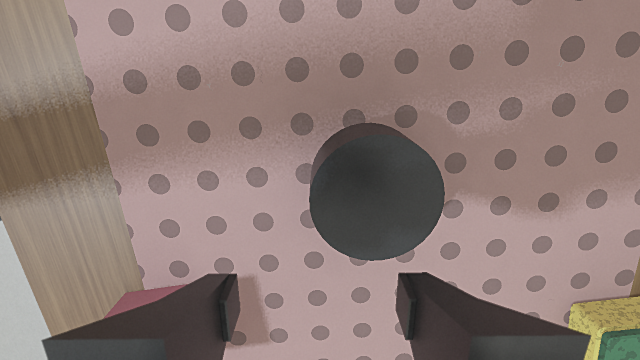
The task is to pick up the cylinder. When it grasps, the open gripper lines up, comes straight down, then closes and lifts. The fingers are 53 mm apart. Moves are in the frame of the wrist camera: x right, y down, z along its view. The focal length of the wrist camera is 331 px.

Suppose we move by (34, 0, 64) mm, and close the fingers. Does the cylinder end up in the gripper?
No.

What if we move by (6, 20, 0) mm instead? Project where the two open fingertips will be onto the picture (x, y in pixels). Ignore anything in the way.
(258, 350) and (415, 348)
